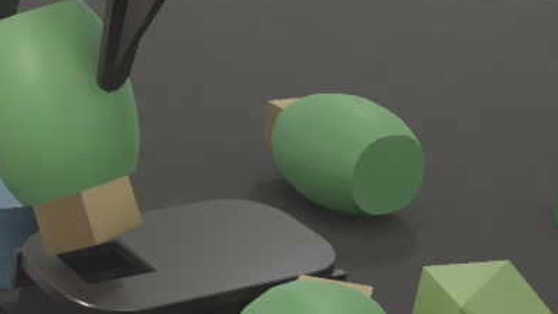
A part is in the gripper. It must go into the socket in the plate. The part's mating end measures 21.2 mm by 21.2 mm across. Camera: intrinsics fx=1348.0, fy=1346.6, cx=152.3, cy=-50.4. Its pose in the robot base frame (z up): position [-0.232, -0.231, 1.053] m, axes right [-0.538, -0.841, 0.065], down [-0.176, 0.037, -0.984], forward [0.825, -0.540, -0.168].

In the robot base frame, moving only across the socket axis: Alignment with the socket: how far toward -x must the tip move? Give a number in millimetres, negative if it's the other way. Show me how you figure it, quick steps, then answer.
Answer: Move to the right ≈ 2.9 mm, along [-0.54, -0.84, -0.04]
Move further from the camera ≈ 1.7 mm, along [0.84, -0.54, 0.06]
x: 2.9 × -0.54 + 1.7 × 0.84 = -0.1 mm
Final answer: 0.1
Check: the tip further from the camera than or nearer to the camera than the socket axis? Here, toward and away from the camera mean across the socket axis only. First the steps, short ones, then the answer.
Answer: Tip at x=95, y=240, socket at x=103, y=260
Gap along the axis ≈ 6.9 mm
Pushed straight in, it lands at x=93, y=261
Its miss has a component of 2.6 px nearer to the camera
Scale that way ≈ 1.52 px/mm
Offset = 2.6 / 1.52 = 1.7 mm
Final answer: Nearer
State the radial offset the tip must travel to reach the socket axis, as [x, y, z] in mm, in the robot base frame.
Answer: [-0.1, -3.3, 0.0]
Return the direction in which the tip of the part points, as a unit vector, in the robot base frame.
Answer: [-0.41, -0.17, -0.90]
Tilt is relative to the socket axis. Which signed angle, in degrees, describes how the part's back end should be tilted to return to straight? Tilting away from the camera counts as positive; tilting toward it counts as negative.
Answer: -20°
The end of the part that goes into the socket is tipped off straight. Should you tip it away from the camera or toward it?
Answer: away
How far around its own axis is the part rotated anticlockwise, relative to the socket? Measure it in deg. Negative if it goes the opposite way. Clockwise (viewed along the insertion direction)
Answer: 19
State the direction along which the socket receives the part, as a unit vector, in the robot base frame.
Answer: [0.08, 0.00, -1.00]
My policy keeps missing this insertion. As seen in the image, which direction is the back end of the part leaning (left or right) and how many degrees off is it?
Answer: Left, 23 degrees
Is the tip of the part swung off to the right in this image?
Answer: Yes.
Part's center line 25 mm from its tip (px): x=70, y=160
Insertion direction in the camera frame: [-0.10, 0.97, 0.23]
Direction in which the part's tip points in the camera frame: [0.30, 0.95, -0.10]
